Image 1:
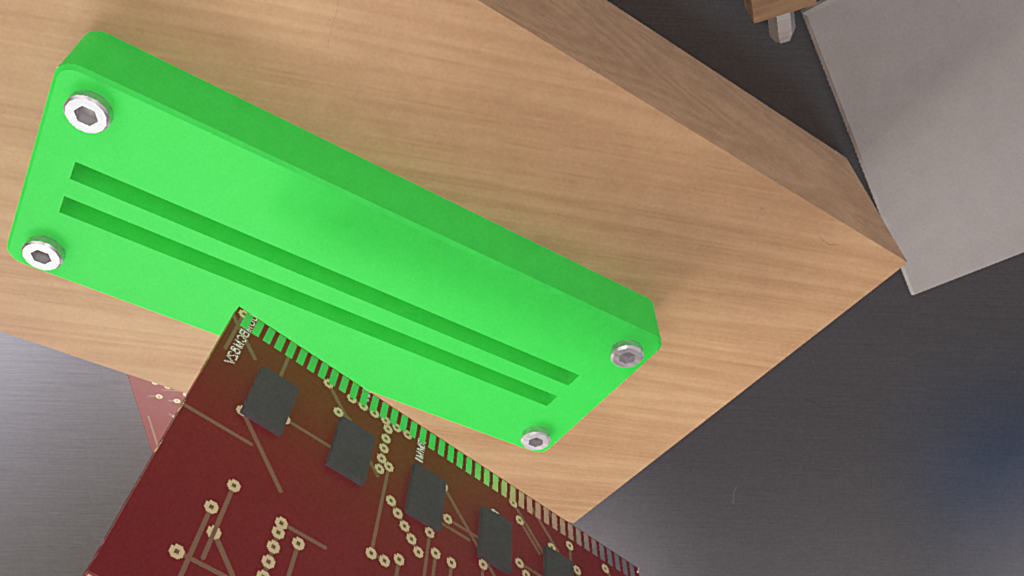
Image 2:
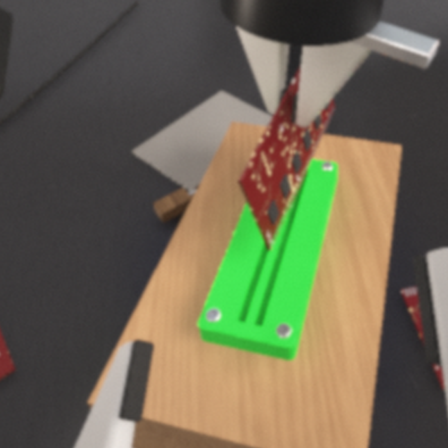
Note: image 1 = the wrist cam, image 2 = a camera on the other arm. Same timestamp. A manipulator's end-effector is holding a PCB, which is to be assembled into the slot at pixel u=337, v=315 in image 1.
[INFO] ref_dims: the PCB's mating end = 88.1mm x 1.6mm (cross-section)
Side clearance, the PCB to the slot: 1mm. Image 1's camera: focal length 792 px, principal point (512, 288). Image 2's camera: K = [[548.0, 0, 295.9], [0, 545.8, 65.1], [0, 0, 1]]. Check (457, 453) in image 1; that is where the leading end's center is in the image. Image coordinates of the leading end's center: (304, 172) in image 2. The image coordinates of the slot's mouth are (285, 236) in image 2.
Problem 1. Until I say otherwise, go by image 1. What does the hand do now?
Swing the PCB's back end 4° to the right and 11° away from the viewer, pivoting on its leading end. Twist it 9° anticlockwise, as seen from its back end. Shift the PCB 23.0 mm to the left and 13.6 mm toward the viewer. Then guide it straight in.
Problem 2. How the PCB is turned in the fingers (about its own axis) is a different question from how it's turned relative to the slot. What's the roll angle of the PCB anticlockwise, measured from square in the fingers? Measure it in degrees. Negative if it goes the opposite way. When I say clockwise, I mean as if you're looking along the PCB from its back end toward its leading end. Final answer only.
8
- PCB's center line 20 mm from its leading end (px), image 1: (448, 545)
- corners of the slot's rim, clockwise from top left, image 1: (66, 196), (556, 395), (545, 405), (60, 212)
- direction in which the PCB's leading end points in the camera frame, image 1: [0.01, -0.52, 0.86]
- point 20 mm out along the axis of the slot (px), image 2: (284, 207)
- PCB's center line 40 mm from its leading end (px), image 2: (287, 115)
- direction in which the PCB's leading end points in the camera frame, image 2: [0.20, 0.75, 0.63]
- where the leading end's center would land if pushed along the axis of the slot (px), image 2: (305, 195)
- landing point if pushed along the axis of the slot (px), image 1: (460, 378)
